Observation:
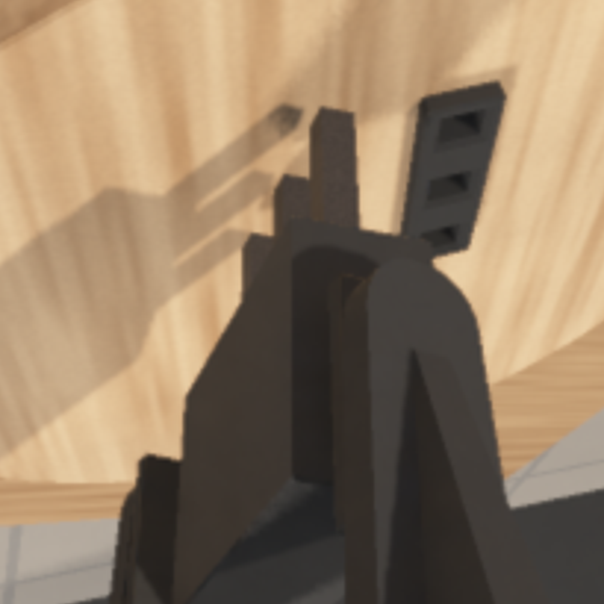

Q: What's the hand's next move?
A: Tilt the grasped workpiece's rear end 14 degrees right and 6 degrees away from the camera, pivoting on its leading end. Turn it 18 degrees counterclockwise, as seen from its rear end. Move the grasped workpiece 16.4 mm right and 15.7 mm away from the camera. Then push it straight in.
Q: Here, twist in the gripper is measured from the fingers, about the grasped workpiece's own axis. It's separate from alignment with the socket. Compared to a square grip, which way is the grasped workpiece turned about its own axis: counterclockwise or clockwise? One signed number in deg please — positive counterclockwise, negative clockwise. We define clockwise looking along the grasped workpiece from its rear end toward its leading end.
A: +10
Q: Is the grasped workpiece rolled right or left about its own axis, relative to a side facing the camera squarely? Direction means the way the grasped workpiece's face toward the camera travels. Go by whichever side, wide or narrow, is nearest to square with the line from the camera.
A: right
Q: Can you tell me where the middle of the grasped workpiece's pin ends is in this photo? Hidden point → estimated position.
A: (294, 185)
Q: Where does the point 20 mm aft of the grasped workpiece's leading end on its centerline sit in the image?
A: (295, 358)
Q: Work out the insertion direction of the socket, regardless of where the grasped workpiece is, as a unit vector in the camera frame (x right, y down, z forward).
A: [-0.26, -0.74, 0.62]
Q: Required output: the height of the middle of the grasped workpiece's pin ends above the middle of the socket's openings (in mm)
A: 1.4
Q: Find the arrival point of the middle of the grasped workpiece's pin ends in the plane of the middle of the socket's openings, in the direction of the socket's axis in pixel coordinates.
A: (290, 174)
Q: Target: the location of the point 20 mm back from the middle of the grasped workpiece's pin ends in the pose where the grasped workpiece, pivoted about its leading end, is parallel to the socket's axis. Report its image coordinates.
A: (350, 354)
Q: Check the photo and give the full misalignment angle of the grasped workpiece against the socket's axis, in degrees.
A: 15
